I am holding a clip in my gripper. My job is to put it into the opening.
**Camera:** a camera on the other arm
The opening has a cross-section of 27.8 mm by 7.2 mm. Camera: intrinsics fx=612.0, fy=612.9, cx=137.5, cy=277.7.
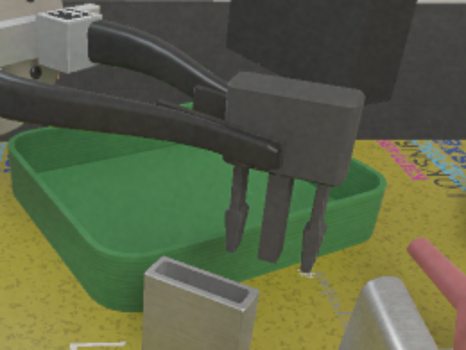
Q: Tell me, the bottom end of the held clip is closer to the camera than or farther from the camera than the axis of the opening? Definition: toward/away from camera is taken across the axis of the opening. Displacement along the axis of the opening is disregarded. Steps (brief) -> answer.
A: Leading end at [269, 256], opening at [201, 281]
Gap along the axis ≈ 7.0 mm
Pushed straight in, it lands at [266, 276]
Its miss has a component of 13.6 px farther from the camera
Scale that way ≈ 2.0 px/mm
Offset = 13.6 / 2.0 = 6.8 mm
Final answer: farther
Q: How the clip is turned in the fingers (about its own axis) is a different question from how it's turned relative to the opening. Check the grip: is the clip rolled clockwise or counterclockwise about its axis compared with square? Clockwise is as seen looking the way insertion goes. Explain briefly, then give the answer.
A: Across its leading end, its midline runs from [229, 245] to [312, 267]
Square in the fingers, that would run from [234, 239] to [307, 274]
So it's rolled about 16° counterclockwise
Final answer: counterclockwise
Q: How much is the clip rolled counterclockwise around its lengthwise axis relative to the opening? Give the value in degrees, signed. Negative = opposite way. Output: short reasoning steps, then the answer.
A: Across its leading end, its midline runs from [229, 245] to [312, 267]
Matched to the opening, that would run from [230, 243] to [311, 269]
So it's rolled about 5° counterclockwise
Final answer: +5
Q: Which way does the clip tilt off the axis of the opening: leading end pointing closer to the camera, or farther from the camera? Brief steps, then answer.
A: Leading end at [269, 256]
30 mm back along its center line: [284, 160]
If it were straight, that would be at [287, 157]
The difference has a component of 3.5 px closer to the camera
At about 1.64 px/mm, that's 3.5 / 1.64 = 2.1 mm
Its upper end leans asin(2.1 / 30) = 4° that way, so its leading end points farther from the camera
Final answer: farther
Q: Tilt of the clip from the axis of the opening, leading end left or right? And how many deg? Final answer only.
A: 1° right
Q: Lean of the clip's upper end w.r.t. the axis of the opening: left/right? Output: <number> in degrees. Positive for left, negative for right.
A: +1
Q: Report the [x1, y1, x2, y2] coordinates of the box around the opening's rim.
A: [152, 259, 251, 304]
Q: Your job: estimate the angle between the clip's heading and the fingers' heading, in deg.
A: 91
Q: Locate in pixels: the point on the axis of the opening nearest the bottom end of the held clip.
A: [203, 260]
